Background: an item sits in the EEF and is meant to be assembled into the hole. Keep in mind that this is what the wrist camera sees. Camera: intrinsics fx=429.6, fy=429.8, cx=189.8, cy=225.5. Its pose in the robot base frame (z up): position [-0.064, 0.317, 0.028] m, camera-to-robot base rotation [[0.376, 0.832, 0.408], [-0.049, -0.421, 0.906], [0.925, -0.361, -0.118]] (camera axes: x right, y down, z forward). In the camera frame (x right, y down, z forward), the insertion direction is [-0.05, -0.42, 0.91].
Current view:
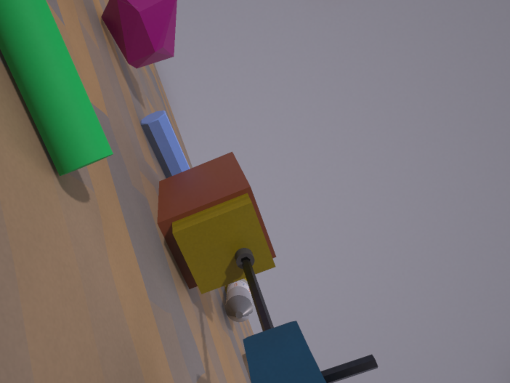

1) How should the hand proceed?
It's lined up and straight, so guide it straight in.

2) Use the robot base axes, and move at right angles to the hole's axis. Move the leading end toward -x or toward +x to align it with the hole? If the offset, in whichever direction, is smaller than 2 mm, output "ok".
ok

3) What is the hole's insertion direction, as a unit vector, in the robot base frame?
[0.00, 1.00, 0.00]

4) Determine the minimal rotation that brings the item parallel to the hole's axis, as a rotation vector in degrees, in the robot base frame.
[0, 0, 0]

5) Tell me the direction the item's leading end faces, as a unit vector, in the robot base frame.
[0.00, 1.00, 0.00]

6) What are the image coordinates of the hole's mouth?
[245, 261]

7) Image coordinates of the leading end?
[246, 263]

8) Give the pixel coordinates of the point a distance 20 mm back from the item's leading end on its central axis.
[257, 297]

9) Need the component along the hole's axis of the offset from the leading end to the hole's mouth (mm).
1.3

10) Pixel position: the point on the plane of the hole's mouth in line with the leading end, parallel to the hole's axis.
[245, 261]
